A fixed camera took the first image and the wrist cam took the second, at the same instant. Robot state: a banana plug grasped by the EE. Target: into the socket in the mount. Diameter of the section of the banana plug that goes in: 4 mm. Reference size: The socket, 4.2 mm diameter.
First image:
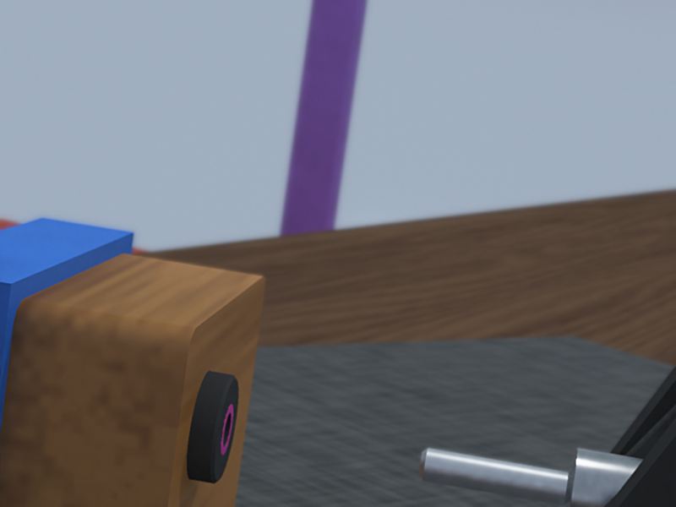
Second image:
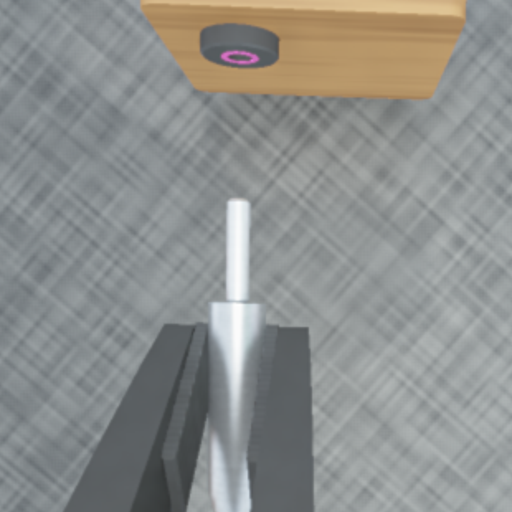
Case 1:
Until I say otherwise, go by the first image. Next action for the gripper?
It's lined up and straight, so slide it straight in.
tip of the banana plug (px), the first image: (420, 463)
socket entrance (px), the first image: (226, 429)
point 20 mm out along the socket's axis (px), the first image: (389, 457)
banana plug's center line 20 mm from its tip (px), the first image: (587, 492)
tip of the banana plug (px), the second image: (238, 199)
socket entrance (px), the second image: (239, 57)
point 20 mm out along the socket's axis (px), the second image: (238, 177)
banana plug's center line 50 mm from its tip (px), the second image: (235, 481)
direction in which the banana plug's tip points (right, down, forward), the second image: [0.03, -0.99, -0.10]
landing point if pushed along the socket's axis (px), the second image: (239, 57)
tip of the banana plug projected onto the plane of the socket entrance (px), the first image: (226, 430)
